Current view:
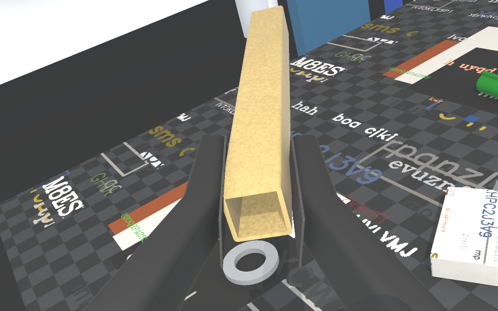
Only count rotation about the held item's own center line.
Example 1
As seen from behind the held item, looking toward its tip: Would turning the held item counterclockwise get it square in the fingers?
No
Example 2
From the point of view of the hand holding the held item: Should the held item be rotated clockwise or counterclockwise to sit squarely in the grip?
Clockwise
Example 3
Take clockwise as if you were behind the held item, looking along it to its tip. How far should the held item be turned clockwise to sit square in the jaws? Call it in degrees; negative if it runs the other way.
14
